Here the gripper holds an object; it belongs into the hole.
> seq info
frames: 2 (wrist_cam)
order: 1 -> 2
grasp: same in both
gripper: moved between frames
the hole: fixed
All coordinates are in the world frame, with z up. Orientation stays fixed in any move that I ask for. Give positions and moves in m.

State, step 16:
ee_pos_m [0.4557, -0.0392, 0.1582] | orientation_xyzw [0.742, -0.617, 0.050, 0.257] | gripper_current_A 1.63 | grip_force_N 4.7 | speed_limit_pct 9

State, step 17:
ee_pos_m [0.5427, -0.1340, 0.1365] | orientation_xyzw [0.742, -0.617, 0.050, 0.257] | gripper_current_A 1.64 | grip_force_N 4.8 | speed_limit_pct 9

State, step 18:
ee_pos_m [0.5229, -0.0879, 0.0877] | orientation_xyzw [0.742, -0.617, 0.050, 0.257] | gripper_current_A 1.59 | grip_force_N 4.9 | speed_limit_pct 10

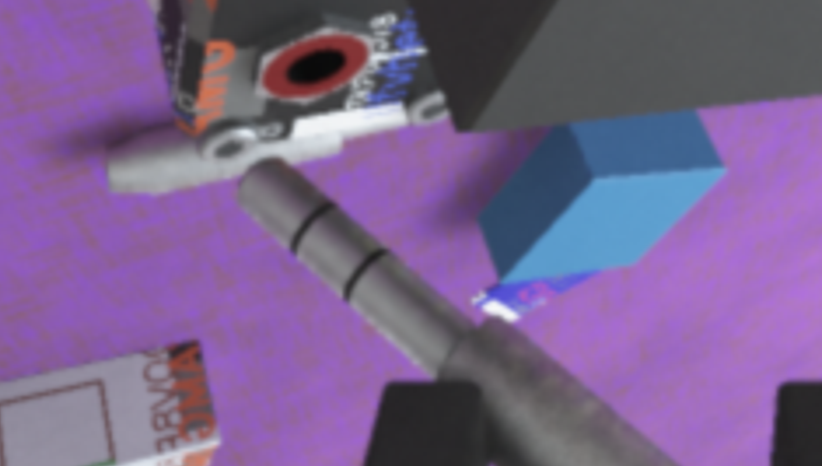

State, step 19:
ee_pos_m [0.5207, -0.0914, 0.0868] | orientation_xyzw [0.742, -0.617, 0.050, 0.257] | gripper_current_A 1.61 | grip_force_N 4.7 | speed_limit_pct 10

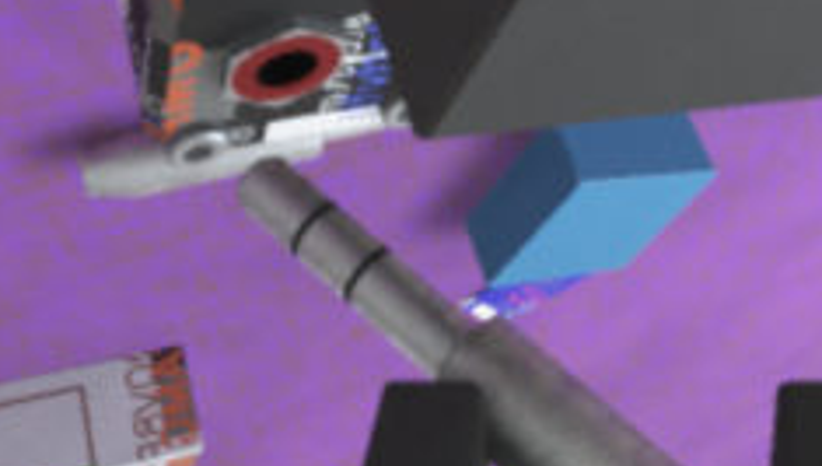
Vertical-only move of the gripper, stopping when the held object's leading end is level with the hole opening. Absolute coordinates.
[0.5207, -0.0914, 0.0776]
